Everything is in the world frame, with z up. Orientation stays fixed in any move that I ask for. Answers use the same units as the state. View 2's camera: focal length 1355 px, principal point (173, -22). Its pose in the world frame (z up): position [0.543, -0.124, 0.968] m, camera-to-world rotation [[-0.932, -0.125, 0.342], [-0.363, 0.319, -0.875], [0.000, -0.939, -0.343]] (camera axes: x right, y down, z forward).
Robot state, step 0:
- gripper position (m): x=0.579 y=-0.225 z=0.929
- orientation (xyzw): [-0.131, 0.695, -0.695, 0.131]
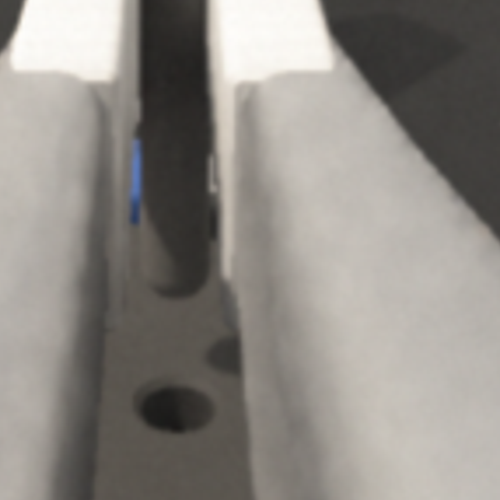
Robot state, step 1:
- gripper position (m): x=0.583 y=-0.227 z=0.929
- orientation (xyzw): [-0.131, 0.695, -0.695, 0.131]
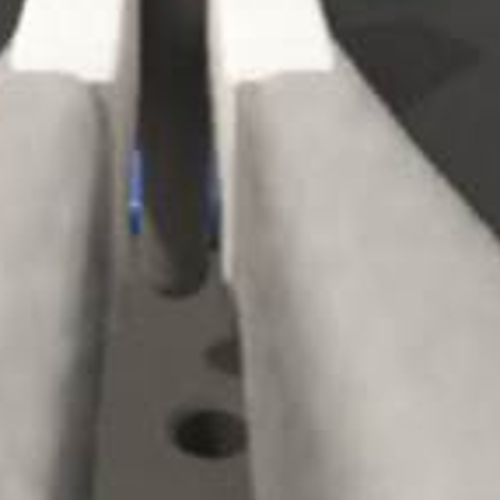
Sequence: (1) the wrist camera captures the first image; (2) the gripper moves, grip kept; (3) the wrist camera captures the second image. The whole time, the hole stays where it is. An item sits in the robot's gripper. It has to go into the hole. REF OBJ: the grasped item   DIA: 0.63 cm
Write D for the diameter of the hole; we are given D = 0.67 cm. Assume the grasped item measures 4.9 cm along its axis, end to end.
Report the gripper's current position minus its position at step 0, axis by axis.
x=0.004 y=-0.002 z=0.000
